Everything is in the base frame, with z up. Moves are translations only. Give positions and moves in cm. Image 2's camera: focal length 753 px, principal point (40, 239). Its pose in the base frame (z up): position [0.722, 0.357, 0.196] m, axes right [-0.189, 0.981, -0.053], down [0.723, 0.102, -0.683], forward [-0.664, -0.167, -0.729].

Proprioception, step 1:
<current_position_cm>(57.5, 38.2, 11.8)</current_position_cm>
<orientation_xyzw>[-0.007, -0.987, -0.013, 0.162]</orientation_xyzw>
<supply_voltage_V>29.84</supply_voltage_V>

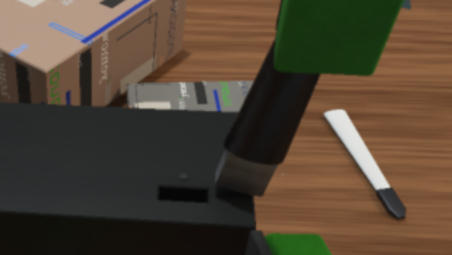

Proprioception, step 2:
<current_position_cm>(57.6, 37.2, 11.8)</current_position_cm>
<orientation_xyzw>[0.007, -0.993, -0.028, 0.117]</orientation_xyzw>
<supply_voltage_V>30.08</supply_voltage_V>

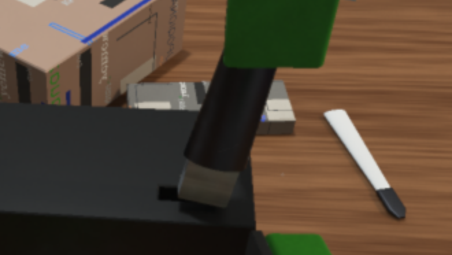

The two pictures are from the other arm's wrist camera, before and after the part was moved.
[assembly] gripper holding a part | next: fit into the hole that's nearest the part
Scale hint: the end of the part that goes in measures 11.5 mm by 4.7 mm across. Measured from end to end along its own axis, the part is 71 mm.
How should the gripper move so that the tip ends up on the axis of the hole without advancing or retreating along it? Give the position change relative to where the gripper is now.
(-0.3, -0.4, 0.0)
